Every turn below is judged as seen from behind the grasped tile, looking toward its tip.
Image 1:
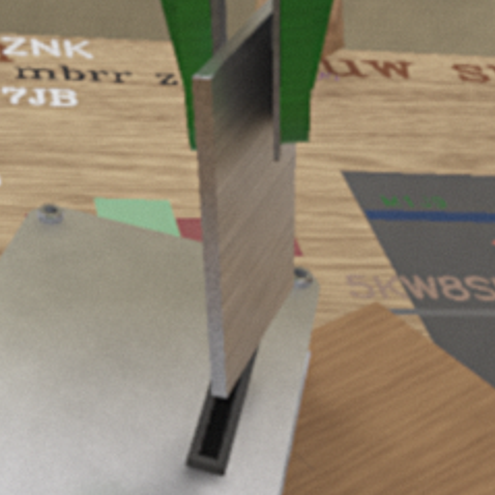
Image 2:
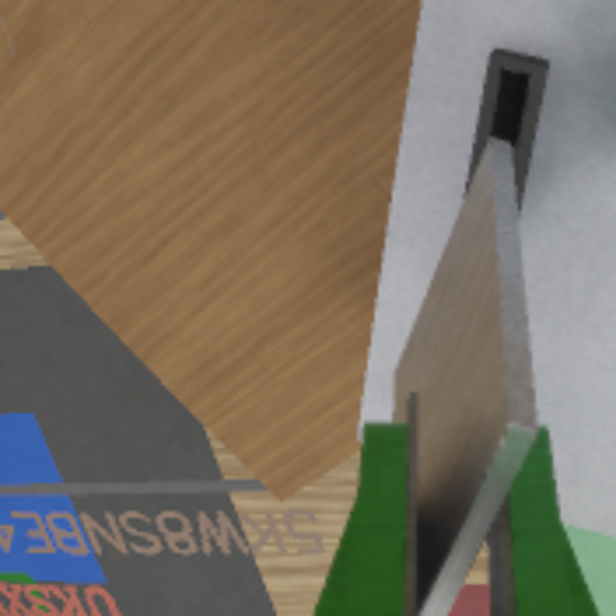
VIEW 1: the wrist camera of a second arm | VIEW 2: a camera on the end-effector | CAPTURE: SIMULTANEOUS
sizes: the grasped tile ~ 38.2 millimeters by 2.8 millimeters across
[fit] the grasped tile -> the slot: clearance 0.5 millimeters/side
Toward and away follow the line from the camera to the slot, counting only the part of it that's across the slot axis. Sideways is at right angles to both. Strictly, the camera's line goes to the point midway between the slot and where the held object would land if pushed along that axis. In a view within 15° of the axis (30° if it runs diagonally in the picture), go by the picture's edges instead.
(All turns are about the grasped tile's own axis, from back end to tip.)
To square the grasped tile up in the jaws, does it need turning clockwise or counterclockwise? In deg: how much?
counterclockwise, 18 deg
